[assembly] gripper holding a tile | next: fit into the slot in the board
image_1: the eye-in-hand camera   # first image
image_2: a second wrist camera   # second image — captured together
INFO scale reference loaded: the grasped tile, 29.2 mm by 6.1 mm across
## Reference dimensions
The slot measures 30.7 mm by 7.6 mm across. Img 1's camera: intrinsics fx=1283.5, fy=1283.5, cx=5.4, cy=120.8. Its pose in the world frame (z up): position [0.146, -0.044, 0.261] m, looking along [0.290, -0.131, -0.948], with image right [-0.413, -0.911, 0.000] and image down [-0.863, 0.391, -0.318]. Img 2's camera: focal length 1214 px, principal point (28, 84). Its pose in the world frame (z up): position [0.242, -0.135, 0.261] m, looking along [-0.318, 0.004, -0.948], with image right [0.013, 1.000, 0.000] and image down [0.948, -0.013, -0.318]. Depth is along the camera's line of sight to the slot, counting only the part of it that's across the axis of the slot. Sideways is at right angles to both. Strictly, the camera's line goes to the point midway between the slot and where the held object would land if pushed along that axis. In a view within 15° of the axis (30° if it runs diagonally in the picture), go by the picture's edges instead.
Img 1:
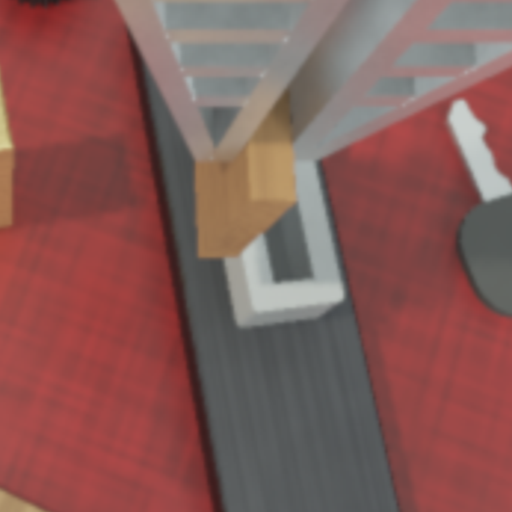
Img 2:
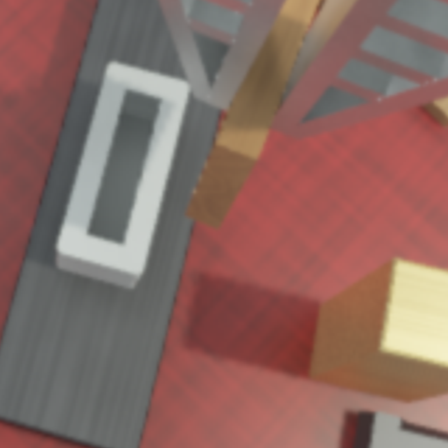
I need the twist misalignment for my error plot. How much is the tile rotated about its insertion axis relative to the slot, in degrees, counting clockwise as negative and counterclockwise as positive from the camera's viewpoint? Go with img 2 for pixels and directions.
-7.7°
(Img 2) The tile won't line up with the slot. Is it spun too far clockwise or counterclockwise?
It's spun 7.7° too far clockwise.
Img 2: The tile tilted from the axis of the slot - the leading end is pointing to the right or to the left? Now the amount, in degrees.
1.5 degrees right
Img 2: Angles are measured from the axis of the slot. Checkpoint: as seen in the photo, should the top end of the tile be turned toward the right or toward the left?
right
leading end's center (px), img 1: (213, 168)
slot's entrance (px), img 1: (277, 200)
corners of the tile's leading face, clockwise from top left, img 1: (191, 83), (227, 83), (236, 257), (198, 257)
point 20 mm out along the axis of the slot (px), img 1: (300, 169)
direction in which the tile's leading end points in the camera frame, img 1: [-0.03, 0.29, 0.96]
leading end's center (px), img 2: (231, 146)
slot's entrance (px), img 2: (124, 165)
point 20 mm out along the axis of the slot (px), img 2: (133, 136)
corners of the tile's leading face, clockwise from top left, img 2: (244, 67), (276, 79), (218, 230), (184, 216)
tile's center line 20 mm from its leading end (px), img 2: (250, 107)
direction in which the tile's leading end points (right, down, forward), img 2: [0.01, 0.35, 0.94]
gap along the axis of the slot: 29 mm
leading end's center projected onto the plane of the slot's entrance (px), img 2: (207, 186)
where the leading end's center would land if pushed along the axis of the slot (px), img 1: (189, 213)
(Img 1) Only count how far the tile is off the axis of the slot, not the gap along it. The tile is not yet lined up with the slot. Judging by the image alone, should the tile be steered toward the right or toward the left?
Toward the right
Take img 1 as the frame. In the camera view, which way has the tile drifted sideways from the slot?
To the left
